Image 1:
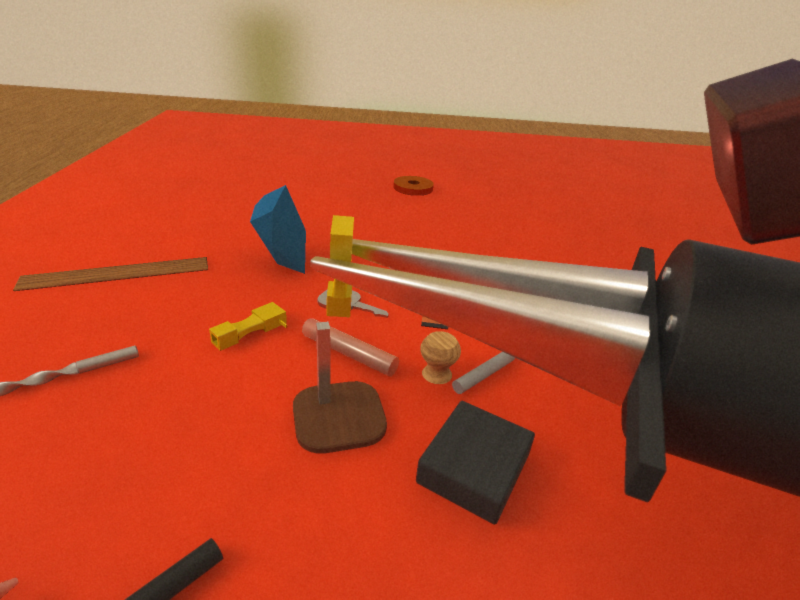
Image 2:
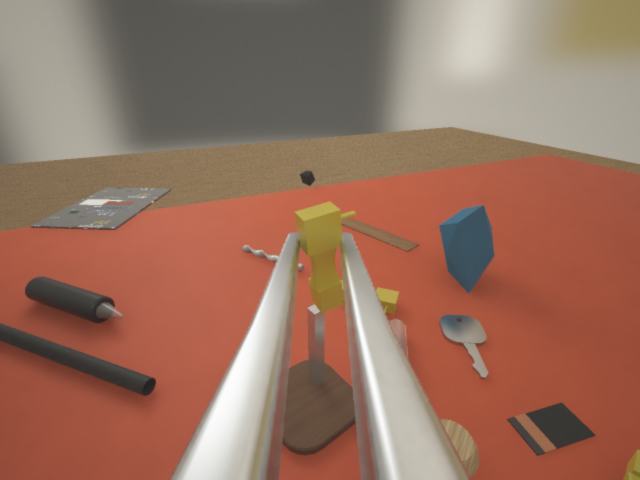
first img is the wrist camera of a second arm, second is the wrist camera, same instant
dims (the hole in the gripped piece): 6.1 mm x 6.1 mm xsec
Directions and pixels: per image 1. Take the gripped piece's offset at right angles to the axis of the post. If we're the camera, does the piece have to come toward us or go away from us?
toward us
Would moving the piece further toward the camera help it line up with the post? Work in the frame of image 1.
Yes
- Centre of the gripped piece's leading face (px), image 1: (338, 309)
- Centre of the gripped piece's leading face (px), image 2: (327, 302)
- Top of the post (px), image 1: (323, 325)
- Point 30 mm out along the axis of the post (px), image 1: (322, 267)
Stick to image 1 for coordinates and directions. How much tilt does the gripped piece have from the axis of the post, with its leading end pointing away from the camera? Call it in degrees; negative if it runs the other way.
7
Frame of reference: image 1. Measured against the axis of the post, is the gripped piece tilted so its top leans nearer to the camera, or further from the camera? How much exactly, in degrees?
7° nearer
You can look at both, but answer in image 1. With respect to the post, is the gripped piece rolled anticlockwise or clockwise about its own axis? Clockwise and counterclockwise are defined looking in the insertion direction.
Clockwise
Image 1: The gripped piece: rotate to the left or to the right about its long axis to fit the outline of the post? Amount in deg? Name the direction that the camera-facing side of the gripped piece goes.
12° right
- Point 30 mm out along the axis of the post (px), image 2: (315, 250)
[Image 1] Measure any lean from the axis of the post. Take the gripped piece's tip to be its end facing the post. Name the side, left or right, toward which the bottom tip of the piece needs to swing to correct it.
right
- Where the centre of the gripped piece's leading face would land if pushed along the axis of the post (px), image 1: (338, 323)
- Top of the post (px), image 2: (316, 308)
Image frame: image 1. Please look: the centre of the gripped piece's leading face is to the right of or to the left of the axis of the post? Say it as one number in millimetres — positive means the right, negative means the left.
7.1
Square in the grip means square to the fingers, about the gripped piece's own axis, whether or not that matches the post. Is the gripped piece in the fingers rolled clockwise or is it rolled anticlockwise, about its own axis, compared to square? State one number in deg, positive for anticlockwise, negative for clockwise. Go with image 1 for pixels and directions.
26
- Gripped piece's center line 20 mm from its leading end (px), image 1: (340, 273)
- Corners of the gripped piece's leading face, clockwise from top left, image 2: (310, 299), (332, 291), (344, 305), (321, 314)
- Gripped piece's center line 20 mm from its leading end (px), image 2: (323, 264)
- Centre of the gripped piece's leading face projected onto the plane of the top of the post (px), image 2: (327, 316)
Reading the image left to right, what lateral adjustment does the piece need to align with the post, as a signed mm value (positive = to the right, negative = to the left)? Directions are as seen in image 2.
-4.9 mm
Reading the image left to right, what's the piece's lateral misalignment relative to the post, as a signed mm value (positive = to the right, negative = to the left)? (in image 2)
+4.9 mm
